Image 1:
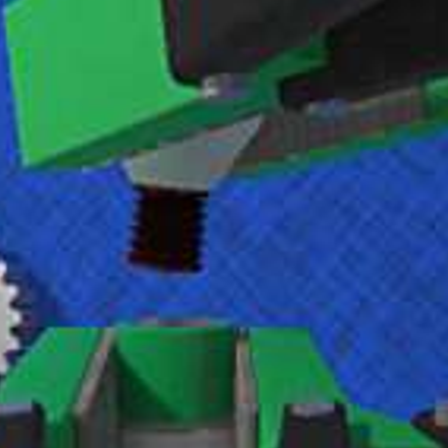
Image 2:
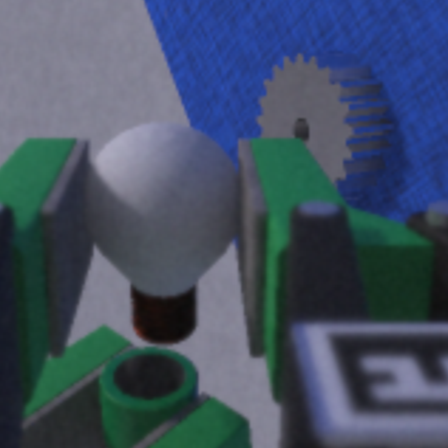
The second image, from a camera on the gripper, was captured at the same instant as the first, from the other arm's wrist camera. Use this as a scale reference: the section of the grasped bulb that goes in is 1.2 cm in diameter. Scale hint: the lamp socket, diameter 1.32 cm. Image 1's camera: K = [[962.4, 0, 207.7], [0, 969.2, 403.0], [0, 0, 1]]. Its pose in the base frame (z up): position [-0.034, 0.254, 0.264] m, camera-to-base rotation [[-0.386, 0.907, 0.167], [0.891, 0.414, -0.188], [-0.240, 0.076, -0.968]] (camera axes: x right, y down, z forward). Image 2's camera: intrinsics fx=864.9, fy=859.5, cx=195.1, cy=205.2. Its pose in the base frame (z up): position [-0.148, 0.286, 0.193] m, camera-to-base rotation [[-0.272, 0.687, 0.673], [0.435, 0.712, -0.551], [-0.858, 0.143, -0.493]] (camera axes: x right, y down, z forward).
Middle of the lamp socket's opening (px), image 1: (175, 322)
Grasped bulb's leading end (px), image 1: (164, 267)
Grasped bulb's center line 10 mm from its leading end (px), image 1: (170, 199)
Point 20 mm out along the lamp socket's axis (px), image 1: (174, 181)
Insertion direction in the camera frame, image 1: [0.00, 0.98, 0.18]
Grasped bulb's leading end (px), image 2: (164, 324)
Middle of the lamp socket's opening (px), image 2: (149, 375)
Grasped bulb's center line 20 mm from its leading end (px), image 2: (163, 237)
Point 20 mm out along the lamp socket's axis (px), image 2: (146, 282)
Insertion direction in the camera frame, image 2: [0.00, 0.88, 0.47]
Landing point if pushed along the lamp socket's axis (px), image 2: (164, 358)
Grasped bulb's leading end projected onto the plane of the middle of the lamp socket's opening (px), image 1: (164, 318)
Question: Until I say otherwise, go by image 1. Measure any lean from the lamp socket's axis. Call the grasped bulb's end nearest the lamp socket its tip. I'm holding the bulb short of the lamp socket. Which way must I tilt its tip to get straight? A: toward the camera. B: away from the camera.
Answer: A
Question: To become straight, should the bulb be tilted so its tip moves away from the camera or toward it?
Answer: It should be tilted so its tip moves toward the camera.
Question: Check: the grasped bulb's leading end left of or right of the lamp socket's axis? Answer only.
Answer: Left
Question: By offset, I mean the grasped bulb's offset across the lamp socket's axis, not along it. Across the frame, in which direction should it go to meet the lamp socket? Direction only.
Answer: right
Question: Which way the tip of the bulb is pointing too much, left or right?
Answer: It points too much to the left.
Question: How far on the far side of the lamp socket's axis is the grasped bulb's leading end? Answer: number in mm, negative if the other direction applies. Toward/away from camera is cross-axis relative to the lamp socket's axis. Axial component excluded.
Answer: 5.5
